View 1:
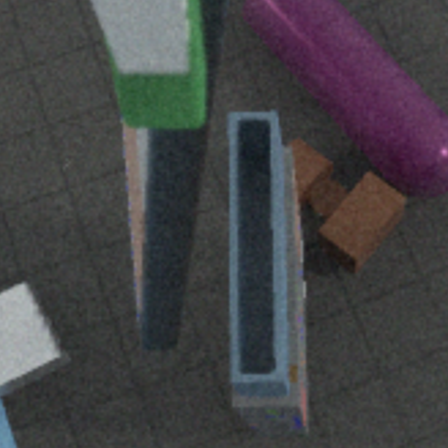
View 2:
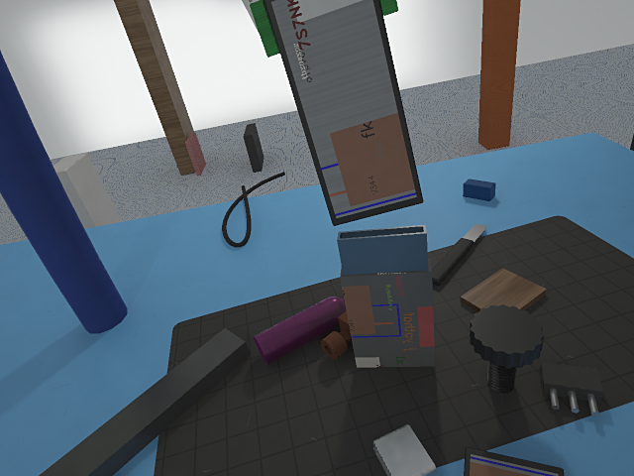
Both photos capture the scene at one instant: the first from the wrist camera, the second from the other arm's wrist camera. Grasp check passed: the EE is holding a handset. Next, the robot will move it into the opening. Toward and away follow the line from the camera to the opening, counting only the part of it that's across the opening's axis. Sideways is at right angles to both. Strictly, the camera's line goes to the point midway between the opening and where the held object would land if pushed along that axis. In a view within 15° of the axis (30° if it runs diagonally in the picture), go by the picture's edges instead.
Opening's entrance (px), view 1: (254,242)
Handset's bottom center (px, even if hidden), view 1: (146,213)
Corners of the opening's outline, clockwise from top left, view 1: (235,119), (269,118), (275,373), (238,374)
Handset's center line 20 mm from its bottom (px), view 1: (148,170)
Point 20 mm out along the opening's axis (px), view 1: (248,219)
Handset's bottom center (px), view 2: (377,213)
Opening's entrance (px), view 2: (380,232)
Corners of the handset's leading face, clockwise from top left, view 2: (334,223), (421,200), (422,203), (334,226)
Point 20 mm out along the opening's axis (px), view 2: (378,208)
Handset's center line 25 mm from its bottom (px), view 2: (367,176)
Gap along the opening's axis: 27.1 mm
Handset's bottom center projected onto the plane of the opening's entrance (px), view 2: (381,248)
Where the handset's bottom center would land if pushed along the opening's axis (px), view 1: (165,245)
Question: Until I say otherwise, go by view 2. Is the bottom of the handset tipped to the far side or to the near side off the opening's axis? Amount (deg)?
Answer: 10° to the near side
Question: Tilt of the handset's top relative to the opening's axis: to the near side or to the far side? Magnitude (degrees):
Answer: 10° to the far side
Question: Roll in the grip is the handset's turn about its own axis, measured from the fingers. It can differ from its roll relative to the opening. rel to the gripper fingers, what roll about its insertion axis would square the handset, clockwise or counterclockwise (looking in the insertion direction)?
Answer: clockwise
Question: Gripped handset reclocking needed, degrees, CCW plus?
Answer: -6°
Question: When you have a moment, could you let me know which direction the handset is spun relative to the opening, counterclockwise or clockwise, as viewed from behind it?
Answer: Counterclockwise
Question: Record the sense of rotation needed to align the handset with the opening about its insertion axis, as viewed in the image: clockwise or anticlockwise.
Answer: clockwise
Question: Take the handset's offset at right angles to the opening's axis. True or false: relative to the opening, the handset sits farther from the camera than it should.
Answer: False
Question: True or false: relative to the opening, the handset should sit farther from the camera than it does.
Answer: True
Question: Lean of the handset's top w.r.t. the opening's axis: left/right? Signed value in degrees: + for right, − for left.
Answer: -8
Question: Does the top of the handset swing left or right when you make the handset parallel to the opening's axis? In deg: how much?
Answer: 8° right
